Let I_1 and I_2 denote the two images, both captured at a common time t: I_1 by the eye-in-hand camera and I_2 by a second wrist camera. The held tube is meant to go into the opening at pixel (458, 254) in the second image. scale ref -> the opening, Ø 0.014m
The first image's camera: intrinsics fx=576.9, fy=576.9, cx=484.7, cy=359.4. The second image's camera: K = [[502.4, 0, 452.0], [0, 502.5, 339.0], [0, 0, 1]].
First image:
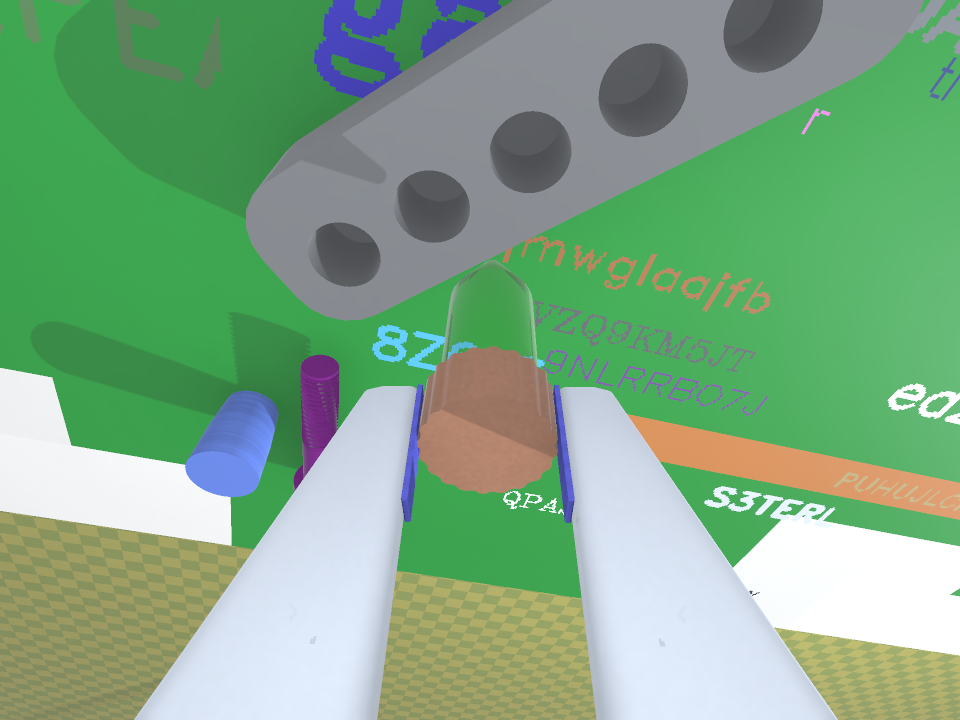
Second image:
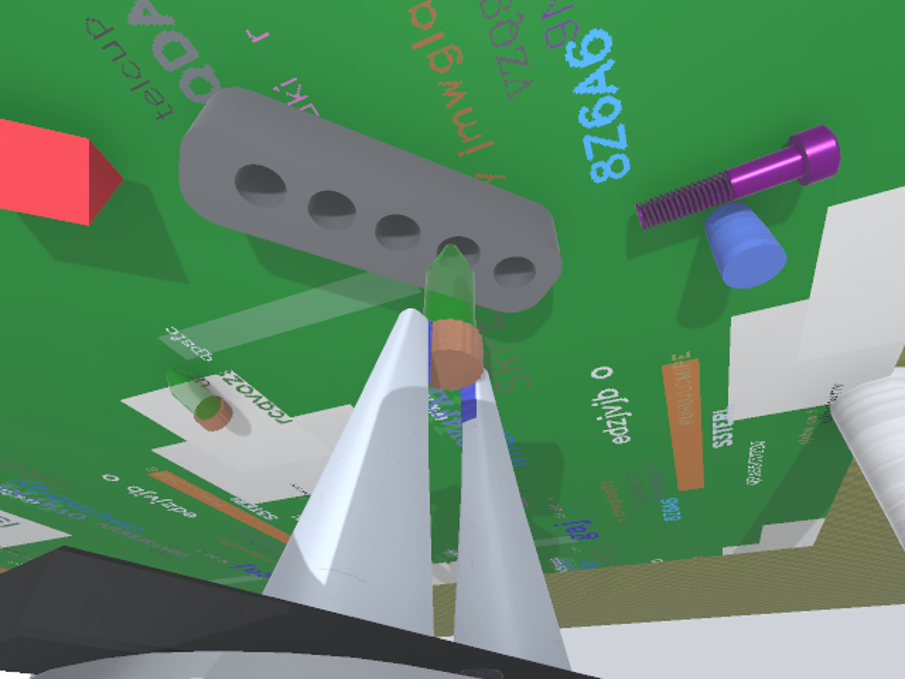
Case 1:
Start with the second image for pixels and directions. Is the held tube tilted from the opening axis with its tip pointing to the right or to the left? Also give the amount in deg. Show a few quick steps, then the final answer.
Tip at (451, 248)
30 mm back along its center line: (449, 330)
If it were straight, that would be at (450, 328)
The difference has a component of 1.4 px to the left
At about 4.09 px/mm, that's 1.4 / 4.09 = 0.3 mm
Its tail end leans asin(0.3 / 30) = 1° that way, so its tip points to the right
=> 1° right

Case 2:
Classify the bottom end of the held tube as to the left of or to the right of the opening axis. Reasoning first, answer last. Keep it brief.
Tip at (451, 248), opening at (458, 254)
Gap along the axis ≈ 11.8 mm
Pushed straight in, it lands at (451, 222)
Its miss has a component of 7.1 px to the left
Scale that way ≈ 3.26 px/mm
Offset = 7.1 / 3.26 = 2.2 mm
=> left

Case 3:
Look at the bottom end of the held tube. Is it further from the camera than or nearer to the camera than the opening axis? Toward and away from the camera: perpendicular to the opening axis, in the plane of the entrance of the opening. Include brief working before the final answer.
The second image: tip at (451, 248), opening at (458, 254)
The first image: tip at (492, 268), opening at (431, 208)
Let g be the gap along the axis, d the offset away from the second image's camera, and s the offset to the right in the second image
s ≈ -2.2 mm
In the second image it looks -1.7 mm out along the axis: 0.65 g + 0.76 d + 0.01 s = -1.7
In the first image it looks 12.1 mm across the axis (right is positive): -0.92 d - 0.4 s = 12.1
Solving: g = 11.7 mm, d = -12.2 mm
=> nearer

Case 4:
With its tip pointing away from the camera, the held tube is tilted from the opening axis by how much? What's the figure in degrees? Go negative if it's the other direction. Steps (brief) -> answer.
Tip at (451, 248)
30 mm back along its center line: (449, 330)
If it were straight, that would be at (450, 328)
The difference has a component of 1.9 px further from the camera
At about 2.68 px/mm, that's 1.9 / 2.68 = 0.7 mm
Its tail end leans asin(0.7 / 30) = 1° that way, so its tip points nearer to the camera
=> -1
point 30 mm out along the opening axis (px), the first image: (414, 299)
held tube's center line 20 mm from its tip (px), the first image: (490, 336)
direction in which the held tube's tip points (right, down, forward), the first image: [0.02, -0.62, 0.79]
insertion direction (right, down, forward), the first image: [0.01, -0.64, 0.77]
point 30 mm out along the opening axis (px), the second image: (458, 325)
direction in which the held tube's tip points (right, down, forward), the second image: [0.01, -0.78, 0.62]
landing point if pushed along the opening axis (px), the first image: (492, 236)

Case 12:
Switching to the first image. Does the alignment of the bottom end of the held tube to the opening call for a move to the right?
no
